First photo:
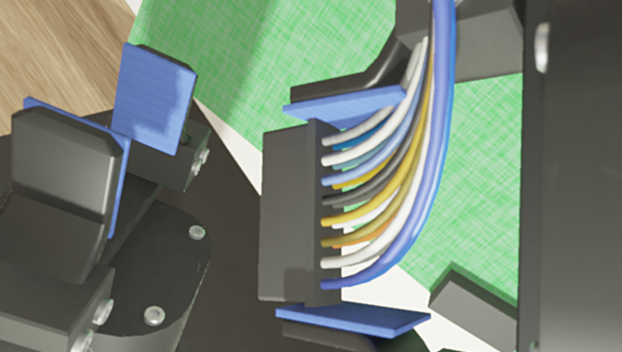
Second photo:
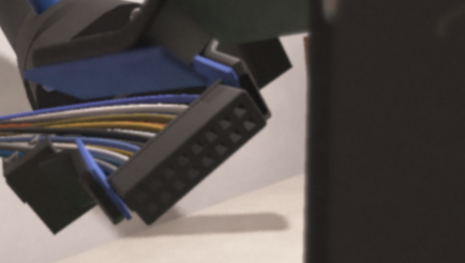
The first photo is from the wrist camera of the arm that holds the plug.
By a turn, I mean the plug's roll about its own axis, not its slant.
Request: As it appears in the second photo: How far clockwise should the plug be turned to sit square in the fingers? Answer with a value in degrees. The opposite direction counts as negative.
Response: 5
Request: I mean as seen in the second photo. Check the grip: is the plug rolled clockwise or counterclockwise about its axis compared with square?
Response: counterclockwise
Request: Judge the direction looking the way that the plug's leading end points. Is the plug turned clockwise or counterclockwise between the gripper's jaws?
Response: clockwise
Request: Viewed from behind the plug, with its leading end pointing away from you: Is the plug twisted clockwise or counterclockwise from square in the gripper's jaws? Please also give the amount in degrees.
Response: clockwise, 5°
